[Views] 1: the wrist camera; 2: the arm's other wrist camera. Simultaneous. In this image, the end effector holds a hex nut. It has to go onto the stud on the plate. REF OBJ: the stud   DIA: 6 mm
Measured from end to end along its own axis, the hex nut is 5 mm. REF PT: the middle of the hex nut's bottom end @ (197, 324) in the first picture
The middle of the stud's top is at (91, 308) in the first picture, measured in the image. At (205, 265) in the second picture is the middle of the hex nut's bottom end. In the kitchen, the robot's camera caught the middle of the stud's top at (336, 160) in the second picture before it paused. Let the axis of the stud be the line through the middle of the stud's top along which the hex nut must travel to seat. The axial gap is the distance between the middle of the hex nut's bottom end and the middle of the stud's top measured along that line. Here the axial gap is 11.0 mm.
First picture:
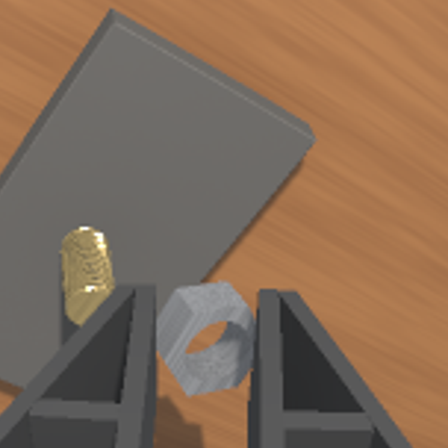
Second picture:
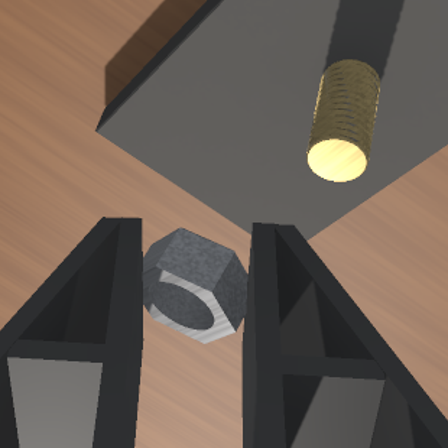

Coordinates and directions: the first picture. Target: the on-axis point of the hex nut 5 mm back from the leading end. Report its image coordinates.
(216, 350)
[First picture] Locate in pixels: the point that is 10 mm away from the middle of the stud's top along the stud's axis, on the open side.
(97, 368)
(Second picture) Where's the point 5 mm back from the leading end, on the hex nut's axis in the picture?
(181, 305)
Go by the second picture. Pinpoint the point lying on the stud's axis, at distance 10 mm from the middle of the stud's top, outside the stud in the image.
(323, 236)
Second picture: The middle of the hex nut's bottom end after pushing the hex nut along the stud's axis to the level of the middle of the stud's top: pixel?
(227, 185)
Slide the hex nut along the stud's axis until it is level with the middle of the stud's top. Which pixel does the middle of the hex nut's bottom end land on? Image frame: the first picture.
(182, 260)
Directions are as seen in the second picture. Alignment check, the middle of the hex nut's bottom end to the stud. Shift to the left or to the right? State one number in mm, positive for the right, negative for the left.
10
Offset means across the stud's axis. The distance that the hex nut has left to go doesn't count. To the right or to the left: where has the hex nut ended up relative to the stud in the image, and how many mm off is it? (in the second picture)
To the left, 10 mm
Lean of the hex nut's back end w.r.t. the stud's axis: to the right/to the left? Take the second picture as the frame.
left
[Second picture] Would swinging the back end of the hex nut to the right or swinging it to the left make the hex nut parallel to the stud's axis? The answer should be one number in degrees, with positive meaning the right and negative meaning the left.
13
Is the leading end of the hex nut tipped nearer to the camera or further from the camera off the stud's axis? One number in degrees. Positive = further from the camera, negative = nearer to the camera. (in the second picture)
-8
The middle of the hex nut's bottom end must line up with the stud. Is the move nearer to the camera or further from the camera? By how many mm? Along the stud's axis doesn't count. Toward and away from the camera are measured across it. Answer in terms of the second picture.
7 mm nearer
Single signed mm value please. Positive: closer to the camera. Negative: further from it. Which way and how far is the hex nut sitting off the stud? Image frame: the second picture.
-7
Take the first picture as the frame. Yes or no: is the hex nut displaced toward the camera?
Yes
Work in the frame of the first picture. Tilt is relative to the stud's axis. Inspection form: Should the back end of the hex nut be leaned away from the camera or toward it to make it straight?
The back end should be leaned 5° away from the camera.
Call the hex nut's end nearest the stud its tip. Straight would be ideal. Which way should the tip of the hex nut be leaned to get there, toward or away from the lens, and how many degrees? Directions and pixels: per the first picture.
Toward the lens, 5°
